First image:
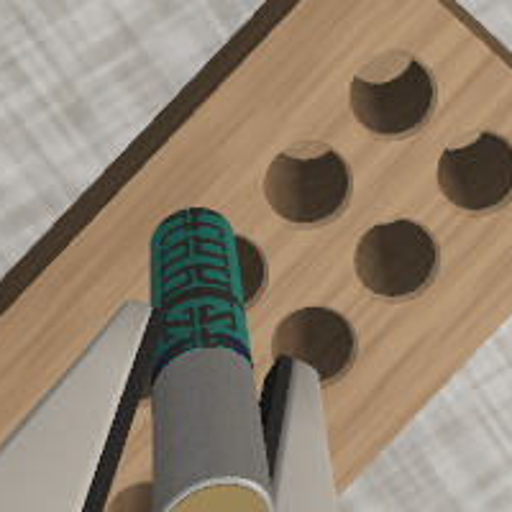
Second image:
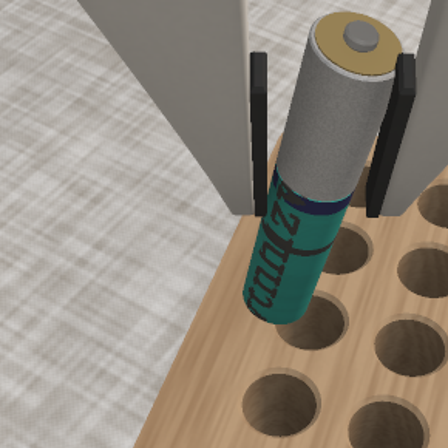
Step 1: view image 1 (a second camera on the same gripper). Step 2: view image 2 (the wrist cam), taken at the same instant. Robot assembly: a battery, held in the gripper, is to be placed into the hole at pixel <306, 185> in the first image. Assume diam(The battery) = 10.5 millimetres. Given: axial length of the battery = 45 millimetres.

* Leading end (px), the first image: [192, 242]
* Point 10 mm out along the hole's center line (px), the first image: [306, 219]
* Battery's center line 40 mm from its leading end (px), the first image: [212, 493]
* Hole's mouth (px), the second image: [336, 246]
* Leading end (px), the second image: [275, 298]
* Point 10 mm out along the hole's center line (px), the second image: [341, 200]
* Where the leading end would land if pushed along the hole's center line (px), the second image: [275, 302]
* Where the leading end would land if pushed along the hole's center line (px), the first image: [193, 238]
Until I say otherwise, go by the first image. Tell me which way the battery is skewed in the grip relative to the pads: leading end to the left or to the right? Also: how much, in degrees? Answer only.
Left, 11 degrees
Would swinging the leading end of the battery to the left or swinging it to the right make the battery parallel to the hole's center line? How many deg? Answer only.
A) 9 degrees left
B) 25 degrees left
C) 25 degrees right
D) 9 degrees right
D
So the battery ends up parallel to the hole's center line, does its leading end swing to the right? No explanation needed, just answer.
Yes
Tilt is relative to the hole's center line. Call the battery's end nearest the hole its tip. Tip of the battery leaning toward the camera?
Yes
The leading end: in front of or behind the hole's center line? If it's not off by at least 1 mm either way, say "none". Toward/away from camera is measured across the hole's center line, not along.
Behind
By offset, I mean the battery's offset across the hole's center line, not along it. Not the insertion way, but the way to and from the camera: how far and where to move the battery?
8.1 mm closer to the camera
